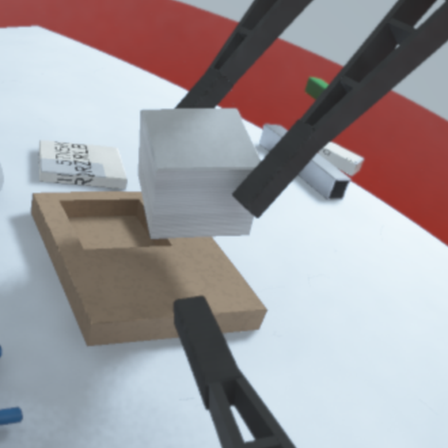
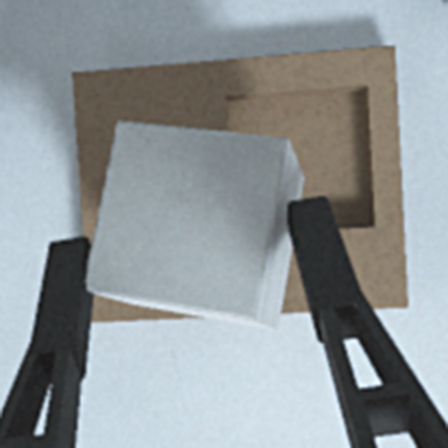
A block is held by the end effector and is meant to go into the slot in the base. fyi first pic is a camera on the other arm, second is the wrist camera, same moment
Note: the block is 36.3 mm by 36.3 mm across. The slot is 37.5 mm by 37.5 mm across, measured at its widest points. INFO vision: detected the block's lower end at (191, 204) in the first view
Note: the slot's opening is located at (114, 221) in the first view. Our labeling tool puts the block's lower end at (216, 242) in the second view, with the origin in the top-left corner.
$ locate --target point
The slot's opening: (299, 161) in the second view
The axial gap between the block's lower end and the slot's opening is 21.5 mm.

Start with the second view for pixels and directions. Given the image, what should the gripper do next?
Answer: Tilt the block's back end 10° right and 12° toward the bottom of the picture, pivoting on its leading end. Turn it 13° counterclockwise, as seen from its back end. Shift the block 21.1 mm right and 20.9 mm toward the top of the picture. Then guide it straight in.
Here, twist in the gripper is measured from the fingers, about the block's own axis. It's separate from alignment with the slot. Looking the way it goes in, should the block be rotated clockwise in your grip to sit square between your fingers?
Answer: No
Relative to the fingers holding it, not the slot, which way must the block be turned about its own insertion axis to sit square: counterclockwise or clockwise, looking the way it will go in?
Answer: Counterclockwise
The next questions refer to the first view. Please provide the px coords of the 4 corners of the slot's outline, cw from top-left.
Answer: (58, 200), (139, 199), (172, 246), (84, 249)
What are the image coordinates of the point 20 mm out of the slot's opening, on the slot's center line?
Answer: (122, 179)
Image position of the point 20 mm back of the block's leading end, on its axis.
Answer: (197, 162)
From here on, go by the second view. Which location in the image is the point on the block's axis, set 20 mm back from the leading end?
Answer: (196, 226)
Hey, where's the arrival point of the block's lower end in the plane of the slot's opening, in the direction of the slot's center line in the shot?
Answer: (220, 239)
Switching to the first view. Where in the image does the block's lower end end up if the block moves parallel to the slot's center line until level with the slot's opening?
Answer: (178, 251)
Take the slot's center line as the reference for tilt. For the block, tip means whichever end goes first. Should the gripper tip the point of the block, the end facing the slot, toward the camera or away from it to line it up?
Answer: Toward the camera
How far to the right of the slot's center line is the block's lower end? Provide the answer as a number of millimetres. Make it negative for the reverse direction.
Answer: +28.0
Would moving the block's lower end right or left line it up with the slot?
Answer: left
